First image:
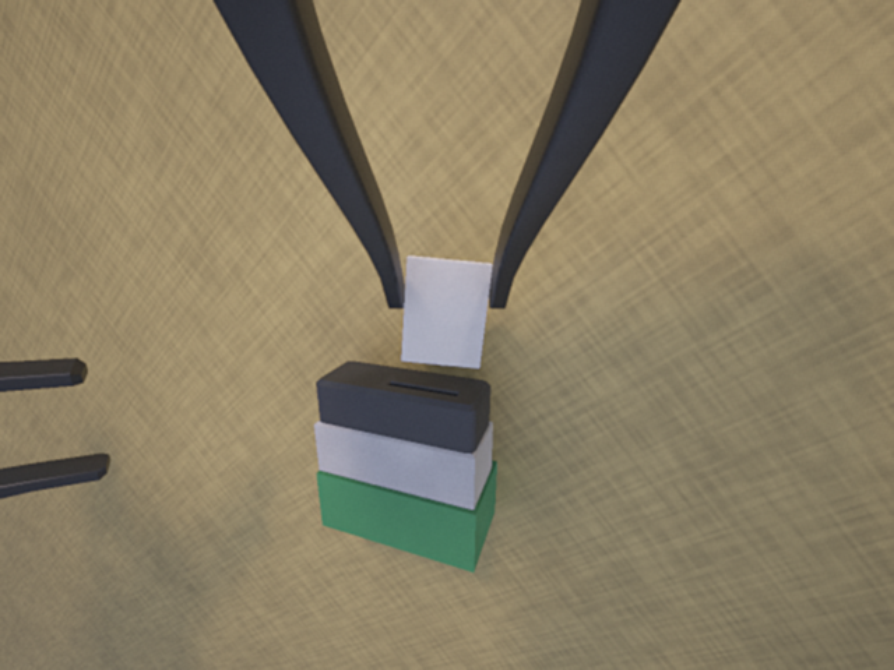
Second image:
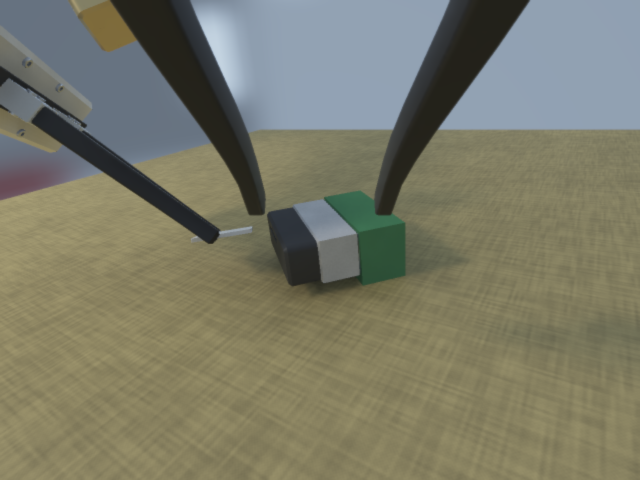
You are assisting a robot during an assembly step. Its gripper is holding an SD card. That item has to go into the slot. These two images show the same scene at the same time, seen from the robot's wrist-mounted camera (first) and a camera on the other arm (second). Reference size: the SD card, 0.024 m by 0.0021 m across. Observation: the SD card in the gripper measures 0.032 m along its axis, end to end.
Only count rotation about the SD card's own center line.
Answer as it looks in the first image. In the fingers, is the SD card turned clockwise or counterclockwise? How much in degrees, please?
clockwise, 2 deg

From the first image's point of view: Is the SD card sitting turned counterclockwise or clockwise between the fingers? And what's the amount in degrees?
clockwise, 2 deg

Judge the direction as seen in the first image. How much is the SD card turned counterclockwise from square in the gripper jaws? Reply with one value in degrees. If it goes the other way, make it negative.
-2
